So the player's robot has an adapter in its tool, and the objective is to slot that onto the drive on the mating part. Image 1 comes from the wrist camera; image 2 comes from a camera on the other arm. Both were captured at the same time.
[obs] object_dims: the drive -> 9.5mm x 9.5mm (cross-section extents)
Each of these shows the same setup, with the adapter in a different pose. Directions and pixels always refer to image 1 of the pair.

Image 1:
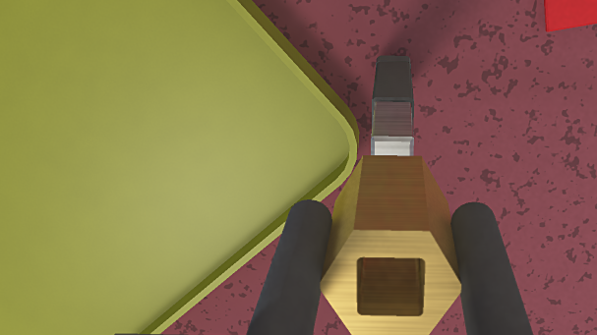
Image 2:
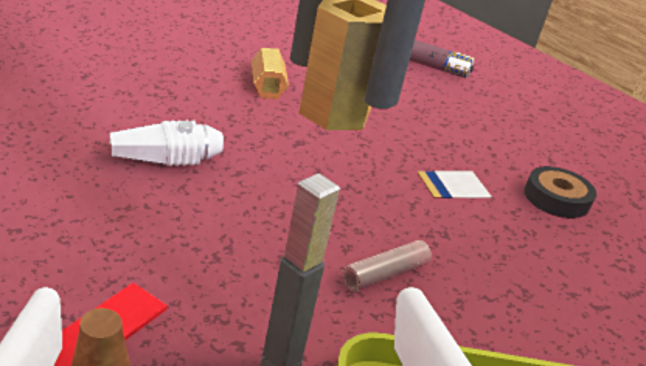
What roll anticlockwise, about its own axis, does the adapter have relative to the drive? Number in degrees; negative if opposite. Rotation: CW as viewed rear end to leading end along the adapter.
0

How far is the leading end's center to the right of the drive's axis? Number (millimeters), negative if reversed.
0

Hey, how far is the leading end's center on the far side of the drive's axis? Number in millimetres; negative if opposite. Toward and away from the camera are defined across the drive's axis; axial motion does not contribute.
0
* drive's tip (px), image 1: (392, 158)
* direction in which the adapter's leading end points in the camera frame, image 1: [0.03, -0.44, 0.90]

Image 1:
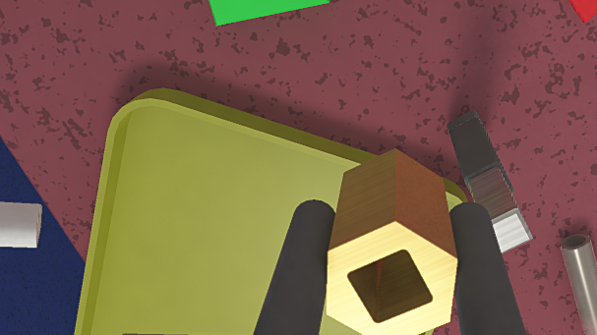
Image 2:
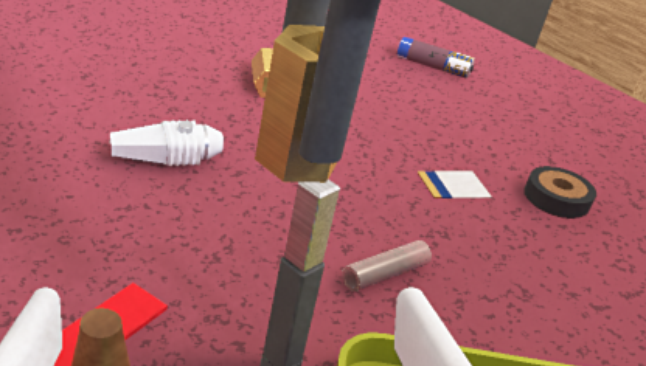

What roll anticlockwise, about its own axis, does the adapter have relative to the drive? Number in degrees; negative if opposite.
-3

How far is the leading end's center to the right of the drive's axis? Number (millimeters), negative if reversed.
-22

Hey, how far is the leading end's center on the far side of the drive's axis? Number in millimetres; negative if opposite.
-26
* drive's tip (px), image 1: (508, 233)
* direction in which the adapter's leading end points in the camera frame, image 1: [0.03, -0.44, 0.90]

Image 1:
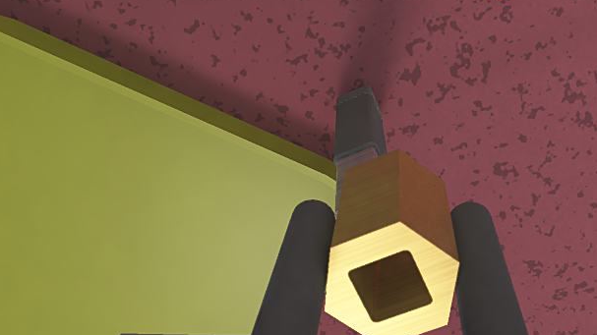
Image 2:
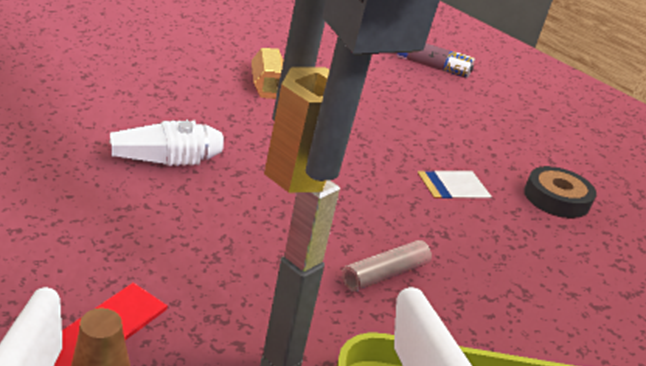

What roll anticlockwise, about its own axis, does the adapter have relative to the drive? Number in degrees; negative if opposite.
+1

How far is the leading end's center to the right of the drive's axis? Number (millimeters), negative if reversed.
+5

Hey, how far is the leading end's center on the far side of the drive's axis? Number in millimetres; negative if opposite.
-5
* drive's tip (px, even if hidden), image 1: (365, 226)
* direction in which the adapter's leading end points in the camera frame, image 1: [0.03, -0.44, 0.90]

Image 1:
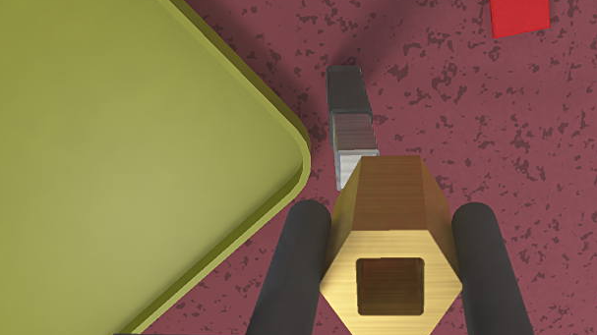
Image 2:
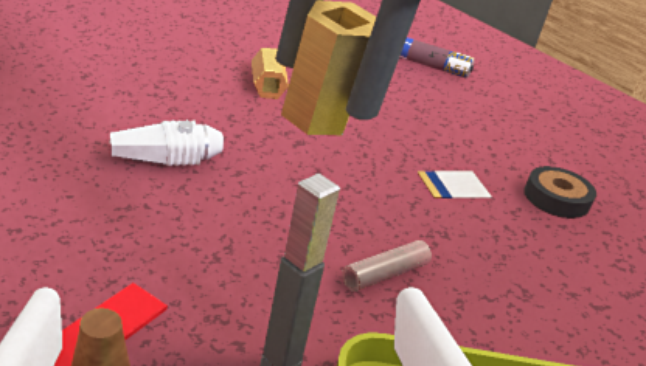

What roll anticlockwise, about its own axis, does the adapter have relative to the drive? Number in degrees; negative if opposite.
+2

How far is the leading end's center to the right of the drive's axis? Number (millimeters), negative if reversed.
+5

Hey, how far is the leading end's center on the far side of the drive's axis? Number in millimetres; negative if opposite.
-1
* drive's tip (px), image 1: (358, 172)
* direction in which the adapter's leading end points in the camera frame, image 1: [0.03, -0.44, 0.90]

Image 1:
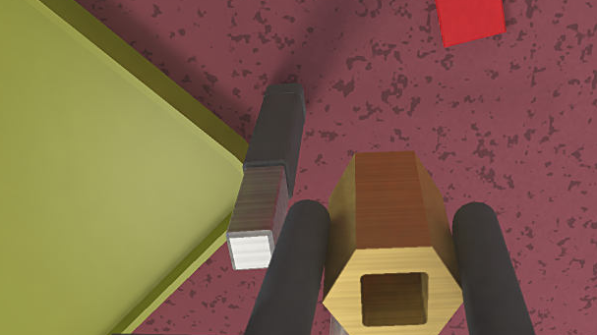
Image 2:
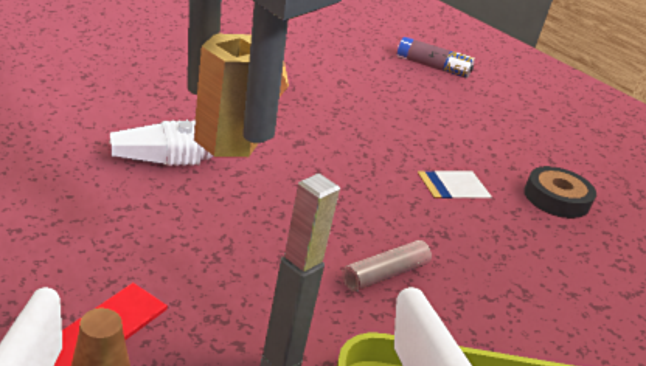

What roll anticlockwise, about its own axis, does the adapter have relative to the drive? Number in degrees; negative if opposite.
-2

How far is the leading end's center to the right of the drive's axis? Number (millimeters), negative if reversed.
+25

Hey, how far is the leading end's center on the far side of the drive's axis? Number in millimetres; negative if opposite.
-19
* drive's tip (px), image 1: (251, 252)
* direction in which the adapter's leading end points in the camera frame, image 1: [-0.03, -0.54, 0.84]
